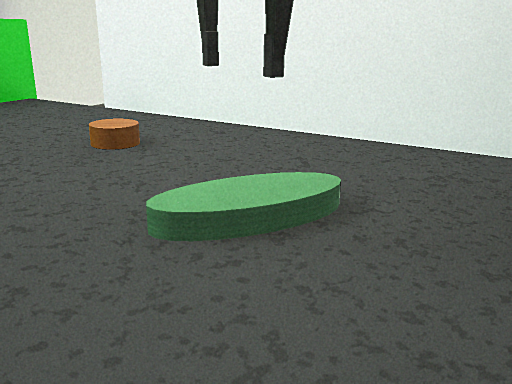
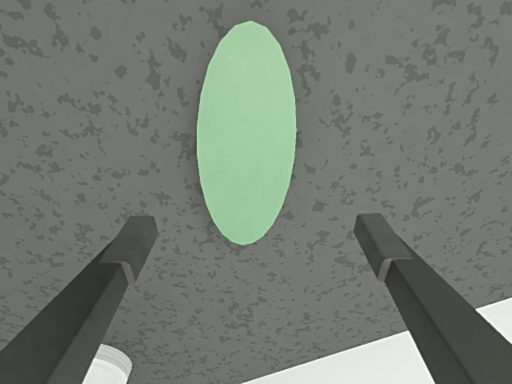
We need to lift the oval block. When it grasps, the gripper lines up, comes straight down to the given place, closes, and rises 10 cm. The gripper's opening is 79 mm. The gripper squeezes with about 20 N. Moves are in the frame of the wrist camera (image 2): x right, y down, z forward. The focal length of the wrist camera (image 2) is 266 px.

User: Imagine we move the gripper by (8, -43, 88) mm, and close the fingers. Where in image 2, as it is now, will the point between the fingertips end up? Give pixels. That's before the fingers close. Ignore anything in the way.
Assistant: (266, 151)

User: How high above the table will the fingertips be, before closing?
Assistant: 11 mm

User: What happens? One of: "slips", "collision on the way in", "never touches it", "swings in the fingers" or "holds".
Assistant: collision on the way in

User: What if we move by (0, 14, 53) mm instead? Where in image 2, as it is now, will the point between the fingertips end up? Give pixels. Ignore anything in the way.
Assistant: (255, 236)

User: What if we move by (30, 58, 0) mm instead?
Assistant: (331, 370)

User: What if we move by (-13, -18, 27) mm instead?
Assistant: (229, 181)

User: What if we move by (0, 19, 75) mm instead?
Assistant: (255, 238)
